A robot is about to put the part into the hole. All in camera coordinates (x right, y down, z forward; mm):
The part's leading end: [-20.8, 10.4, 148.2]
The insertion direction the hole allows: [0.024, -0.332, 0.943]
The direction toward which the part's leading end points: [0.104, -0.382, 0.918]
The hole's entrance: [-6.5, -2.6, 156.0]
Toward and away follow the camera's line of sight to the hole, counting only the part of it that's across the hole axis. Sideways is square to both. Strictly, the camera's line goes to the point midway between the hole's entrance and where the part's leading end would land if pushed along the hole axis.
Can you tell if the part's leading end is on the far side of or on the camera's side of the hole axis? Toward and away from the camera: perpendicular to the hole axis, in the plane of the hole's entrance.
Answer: Far side
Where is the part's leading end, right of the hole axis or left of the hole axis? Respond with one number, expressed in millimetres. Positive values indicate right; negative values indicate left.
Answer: -10.5
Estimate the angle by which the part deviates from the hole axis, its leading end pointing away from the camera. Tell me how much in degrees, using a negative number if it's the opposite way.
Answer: -4
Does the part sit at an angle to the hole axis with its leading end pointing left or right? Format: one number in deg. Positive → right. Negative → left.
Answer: 3
